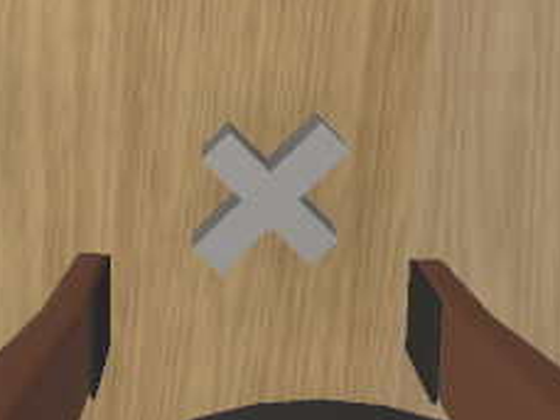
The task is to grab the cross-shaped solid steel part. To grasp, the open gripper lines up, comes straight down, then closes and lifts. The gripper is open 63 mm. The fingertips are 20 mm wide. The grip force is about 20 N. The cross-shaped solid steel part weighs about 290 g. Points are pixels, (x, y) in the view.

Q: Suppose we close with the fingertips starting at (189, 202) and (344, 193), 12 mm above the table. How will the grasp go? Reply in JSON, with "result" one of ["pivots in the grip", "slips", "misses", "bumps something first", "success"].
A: {"result": "success"}
